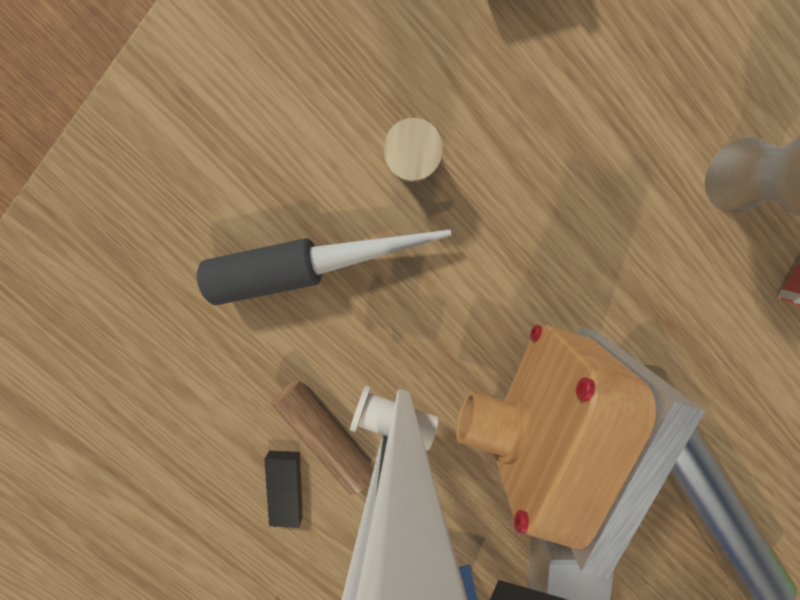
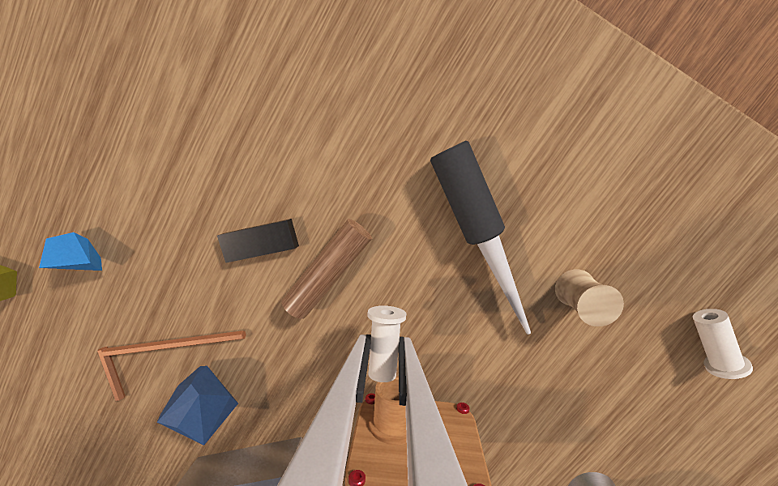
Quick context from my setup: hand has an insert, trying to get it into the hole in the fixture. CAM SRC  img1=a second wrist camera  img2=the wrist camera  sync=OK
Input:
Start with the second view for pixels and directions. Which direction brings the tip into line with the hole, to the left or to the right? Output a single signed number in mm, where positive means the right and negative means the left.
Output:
6.9

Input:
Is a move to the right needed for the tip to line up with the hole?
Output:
Yes

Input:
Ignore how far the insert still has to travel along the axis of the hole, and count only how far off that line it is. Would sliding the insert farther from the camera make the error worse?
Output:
No

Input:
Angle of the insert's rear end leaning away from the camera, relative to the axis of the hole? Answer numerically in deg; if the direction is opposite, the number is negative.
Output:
4

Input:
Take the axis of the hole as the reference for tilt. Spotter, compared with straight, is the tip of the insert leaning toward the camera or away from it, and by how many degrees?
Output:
Toward the camera, 4°
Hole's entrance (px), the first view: [465, 416]
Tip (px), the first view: [432, 433]
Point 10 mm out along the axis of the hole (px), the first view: [440, 408]
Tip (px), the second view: [382, 374]
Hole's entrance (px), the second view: [396, 388]
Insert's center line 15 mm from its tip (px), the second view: [384, 342]
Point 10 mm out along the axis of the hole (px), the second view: [398, 369]
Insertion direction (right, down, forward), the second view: [-0.06, 0.98, 0.21]
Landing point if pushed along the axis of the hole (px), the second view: [380, 396]
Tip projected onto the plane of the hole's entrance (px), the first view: [461, 441]

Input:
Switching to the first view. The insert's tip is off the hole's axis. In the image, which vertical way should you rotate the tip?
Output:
Up

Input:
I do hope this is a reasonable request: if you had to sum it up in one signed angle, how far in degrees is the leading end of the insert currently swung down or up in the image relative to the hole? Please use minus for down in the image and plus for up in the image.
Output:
-2°
